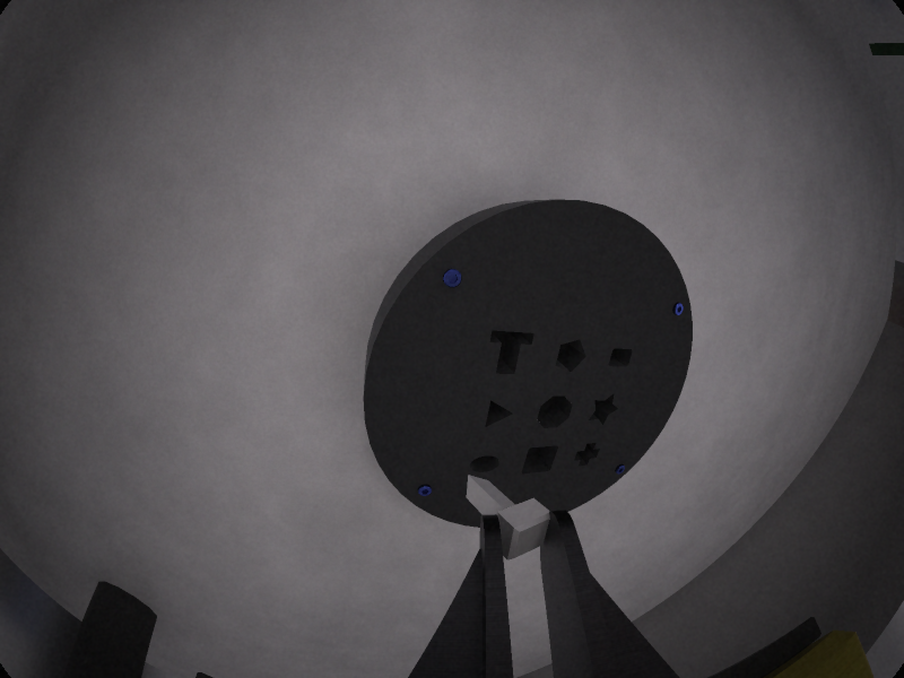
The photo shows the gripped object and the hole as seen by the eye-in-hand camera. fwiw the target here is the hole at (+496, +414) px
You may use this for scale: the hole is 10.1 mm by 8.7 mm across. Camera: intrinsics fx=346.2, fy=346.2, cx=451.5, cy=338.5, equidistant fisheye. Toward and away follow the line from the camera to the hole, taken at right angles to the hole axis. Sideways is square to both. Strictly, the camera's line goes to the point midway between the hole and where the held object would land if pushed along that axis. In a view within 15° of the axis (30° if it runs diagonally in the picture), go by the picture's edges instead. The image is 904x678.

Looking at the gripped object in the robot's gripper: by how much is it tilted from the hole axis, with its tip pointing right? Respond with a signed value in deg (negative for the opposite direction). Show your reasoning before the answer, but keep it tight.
Tip at [474, 484]
20 mm back along its center line: [516, 524]
If it were straight, that would be at [494, 537]
The difference has a component of 25.1 px right
At about 4.1 px/mm, that's 25.1 / 4.1 = 6.1 mm
Its rear end leans asin(6.1 / 20) = 18° that way, so its tip points left
So: -18

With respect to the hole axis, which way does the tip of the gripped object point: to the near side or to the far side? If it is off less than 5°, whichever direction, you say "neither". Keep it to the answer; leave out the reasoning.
neither

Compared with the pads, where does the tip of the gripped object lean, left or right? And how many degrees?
29° left

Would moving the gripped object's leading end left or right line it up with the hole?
Right

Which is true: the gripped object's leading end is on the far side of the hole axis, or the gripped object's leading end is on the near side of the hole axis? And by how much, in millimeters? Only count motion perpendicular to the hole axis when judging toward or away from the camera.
6.3 mm to the far side

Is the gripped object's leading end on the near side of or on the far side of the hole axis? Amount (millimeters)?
6.3 mm to the far side
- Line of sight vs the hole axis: 38°
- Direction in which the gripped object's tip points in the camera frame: [-0.47, -0.20, 0.86]
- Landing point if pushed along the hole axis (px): [460, 447]
